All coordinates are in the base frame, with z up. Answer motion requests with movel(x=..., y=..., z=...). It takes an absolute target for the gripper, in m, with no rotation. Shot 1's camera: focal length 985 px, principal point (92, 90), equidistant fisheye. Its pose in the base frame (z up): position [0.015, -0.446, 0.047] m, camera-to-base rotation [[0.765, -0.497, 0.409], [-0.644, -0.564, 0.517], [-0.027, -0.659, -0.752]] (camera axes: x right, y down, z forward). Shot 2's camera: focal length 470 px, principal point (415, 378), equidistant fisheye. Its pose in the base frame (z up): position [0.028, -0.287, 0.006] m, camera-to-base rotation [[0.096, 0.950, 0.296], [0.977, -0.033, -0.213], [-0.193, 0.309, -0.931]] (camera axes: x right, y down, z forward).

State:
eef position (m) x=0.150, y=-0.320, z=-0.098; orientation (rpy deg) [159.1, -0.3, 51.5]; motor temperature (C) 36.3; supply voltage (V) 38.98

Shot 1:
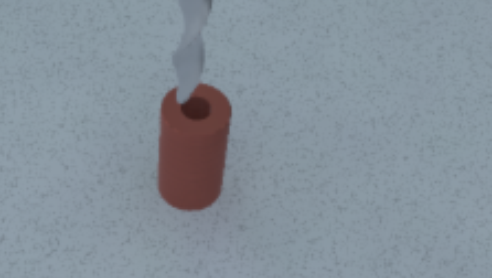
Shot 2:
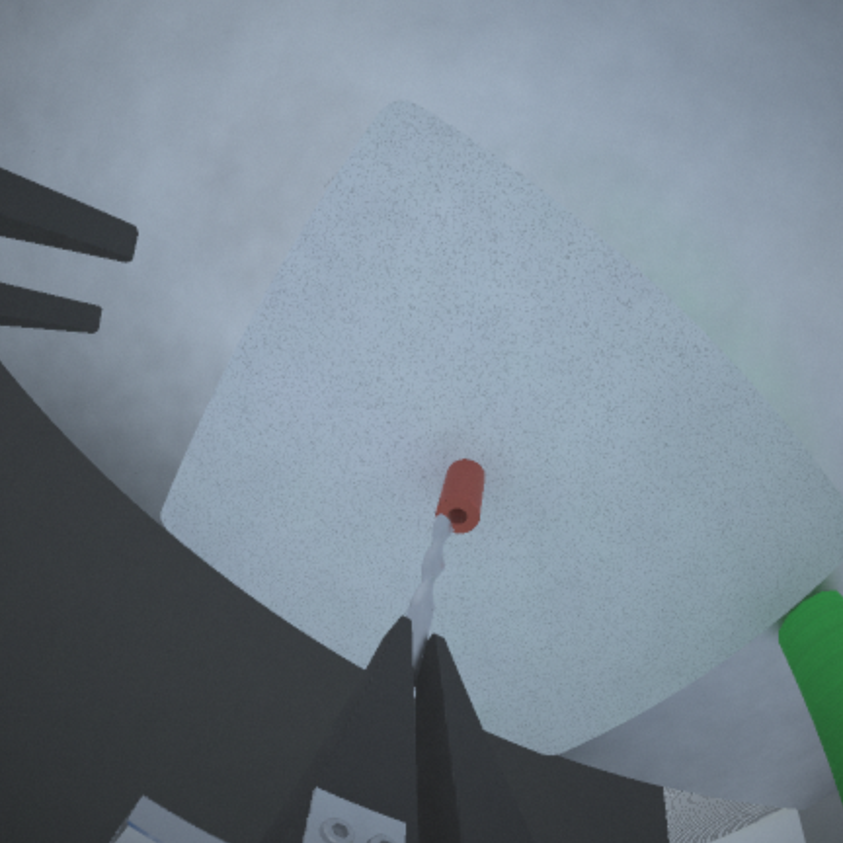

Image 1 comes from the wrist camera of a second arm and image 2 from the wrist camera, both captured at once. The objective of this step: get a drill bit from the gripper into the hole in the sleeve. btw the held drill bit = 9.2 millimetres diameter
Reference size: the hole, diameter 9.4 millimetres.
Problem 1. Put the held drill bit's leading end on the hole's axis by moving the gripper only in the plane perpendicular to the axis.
movel(x=0.159, y=-0.317, z=-0.098)
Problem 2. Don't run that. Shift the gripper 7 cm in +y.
movel(x=0.150, y=-0.250, z=-0.098)
